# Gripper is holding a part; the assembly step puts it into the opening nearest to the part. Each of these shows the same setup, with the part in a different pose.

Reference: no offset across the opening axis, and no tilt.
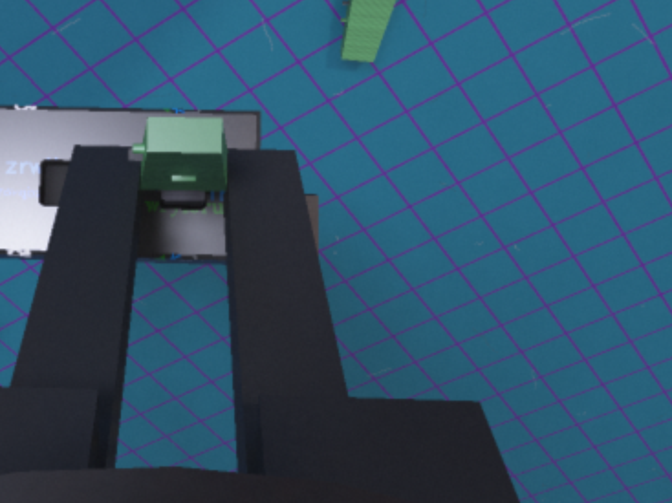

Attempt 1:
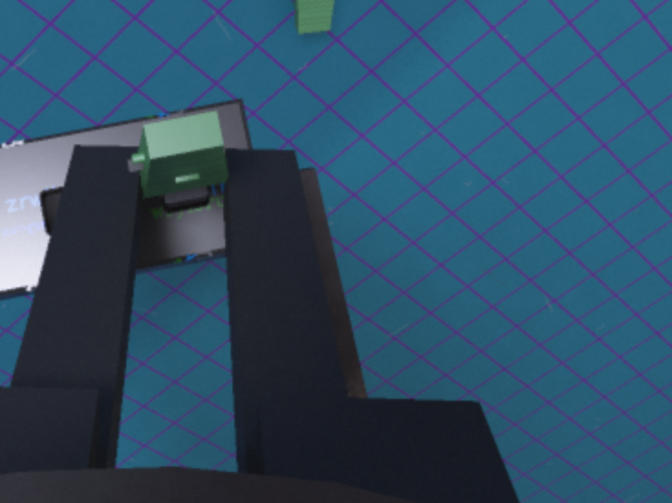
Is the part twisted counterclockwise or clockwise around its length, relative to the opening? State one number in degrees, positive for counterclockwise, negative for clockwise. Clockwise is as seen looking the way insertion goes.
0

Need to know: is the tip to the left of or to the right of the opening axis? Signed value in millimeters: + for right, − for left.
-0.1

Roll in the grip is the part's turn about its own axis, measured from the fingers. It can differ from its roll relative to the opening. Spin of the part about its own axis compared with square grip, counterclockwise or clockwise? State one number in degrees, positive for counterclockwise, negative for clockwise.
12

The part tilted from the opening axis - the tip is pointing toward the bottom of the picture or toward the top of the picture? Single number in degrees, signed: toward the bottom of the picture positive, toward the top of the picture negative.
0

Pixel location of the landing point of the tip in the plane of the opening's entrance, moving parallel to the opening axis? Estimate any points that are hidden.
(182, 187)

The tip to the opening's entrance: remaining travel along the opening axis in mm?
Unclear from nearly end-on: probably 0 to 20 mm. A look from the side would help.

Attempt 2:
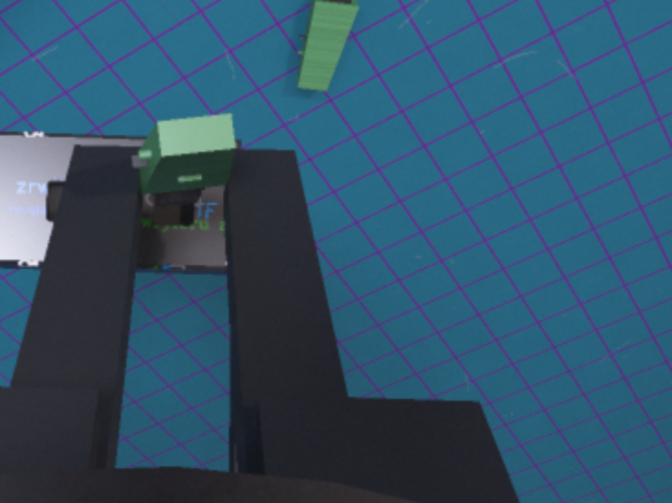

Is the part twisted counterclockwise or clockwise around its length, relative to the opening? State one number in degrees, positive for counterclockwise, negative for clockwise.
8

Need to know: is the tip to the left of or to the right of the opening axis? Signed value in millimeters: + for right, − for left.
-1.3

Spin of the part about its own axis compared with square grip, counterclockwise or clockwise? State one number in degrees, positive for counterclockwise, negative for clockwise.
8

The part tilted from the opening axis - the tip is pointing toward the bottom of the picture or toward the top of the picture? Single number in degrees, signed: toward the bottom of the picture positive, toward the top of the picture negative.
-1

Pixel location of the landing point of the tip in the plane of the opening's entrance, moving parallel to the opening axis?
(167, 203)

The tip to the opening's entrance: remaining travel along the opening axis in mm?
Unclear from nearly end-on: probably 25 to 47 mm. A look from the side would help.

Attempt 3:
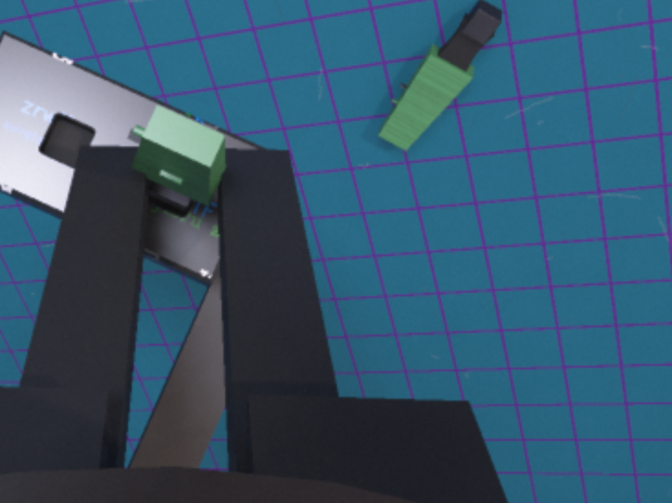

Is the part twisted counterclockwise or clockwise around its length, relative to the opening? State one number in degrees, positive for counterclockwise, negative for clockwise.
0

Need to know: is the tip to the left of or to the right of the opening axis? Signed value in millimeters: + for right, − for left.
0.1

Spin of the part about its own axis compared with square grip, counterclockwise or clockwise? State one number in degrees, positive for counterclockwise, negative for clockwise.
-23

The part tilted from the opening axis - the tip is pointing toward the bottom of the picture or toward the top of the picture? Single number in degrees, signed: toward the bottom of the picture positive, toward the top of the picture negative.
0

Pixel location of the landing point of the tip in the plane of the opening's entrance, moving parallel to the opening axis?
(174, 188)

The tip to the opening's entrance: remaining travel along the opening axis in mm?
Unclear from nearly end-on: probably 4 to 24 mm. A look from the side would help.

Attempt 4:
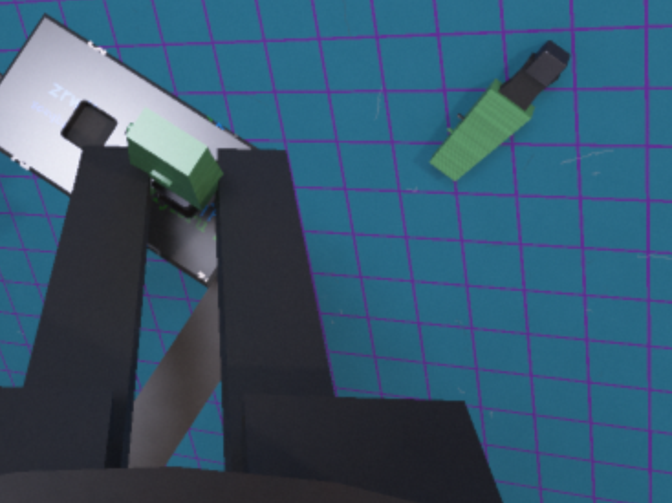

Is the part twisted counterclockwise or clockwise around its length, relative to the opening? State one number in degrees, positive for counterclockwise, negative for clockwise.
0

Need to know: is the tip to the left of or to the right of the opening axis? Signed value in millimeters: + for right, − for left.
0.0

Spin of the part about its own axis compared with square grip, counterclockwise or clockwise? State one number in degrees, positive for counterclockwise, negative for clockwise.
-32

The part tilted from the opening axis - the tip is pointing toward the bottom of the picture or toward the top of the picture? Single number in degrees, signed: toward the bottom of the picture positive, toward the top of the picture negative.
0

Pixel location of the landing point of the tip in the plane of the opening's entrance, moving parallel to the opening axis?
(184, 189)

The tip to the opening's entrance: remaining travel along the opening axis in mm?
Unclear from nearly end-on: probably 8 to 28 mm. A look from the side would help.
